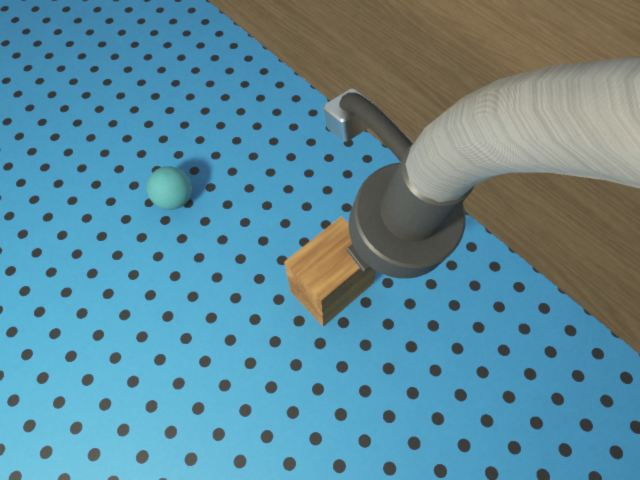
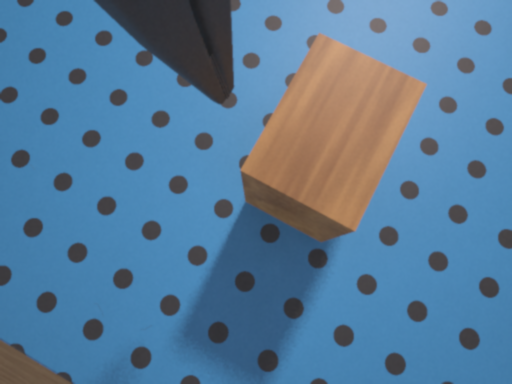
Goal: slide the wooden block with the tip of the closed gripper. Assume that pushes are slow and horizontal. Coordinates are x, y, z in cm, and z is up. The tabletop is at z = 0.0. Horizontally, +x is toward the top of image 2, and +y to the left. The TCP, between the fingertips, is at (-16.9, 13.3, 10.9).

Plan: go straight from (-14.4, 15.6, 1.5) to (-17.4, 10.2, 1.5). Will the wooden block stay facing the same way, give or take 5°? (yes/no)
no
